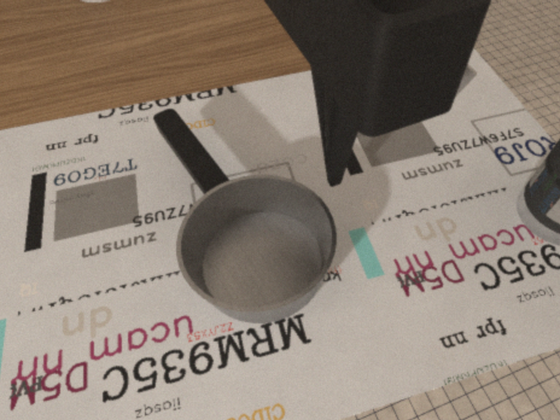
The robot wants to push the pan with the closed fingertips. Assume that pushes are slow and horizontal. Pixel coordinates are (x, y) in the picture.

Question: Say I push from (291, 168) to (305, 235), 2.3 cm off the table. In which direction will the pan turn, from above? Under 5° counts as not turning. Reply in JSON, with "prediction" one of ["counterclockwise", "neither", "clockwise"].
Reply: {"prediction": "clockwise"}
